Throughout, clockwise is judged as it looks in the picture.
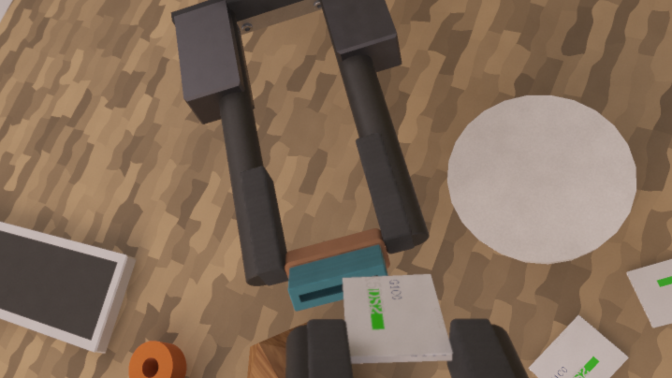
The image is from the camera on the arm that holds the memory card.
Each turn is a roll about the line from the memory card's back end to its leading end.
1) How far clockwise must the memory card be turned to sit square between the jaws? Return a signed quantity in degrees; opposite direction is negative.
4
